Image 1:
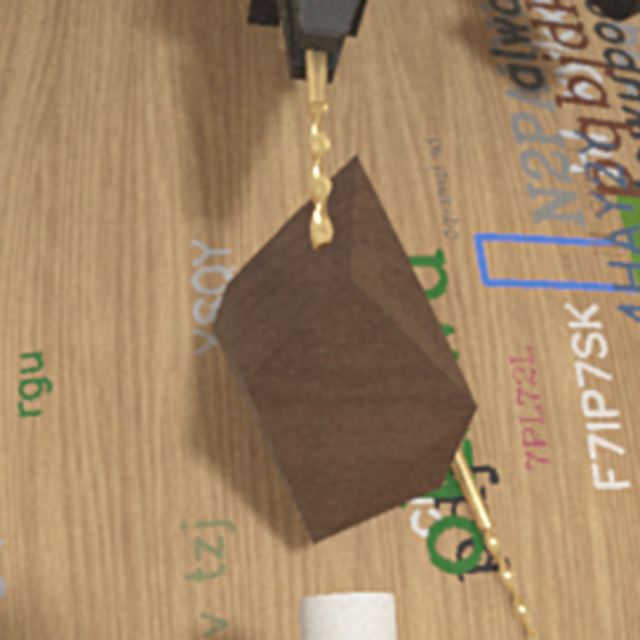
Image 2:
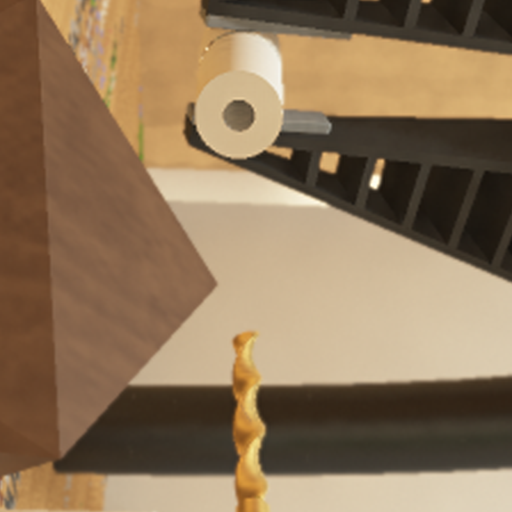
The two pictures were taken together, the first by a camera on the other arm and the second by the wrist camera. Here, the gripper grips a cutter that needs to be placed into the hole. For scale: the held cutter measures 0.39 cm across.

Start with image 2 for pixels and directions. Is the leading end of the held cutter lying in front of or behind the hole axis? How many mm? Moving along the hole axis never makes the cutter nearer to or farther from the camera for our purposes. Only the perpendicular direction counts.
behind, 1.6 mm
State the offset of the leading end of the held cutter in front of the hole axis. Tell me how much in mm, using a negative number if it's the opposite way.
-1.6
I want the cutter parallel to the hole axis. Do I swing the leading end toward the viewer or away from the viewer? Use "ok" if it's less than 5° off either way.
ok
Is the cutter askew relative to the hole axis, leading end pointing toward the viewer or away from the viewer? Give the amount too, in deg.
0°
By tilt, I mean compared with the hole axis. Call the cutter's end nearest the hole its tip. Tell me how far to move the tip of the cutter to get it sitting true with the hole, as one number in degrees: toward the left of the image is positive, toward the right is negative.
-2°
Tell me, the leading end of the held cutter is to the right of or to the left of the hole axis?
right
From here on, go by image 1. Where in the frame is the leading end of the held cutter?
(322,246)
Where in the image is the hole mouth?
(346,597)
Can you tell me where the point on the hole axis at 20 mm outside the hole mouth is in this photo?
(340,474)
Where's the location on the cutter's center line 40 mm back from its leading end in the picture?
(316,78)
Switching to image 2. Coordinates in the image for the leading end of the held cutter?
(245,337)
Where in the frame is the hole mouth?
(238,115)
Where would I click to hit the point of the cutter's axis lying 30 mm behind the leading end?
(252,495)
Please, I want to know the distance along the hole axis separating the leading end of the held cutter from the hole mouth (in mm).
61.3 mm
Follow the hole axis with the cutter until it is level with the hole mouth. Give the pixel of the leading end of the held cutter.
(247,125)
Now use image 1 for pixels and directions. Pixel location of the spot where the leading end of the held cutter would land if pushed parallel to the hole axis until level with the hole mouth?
(337,597)
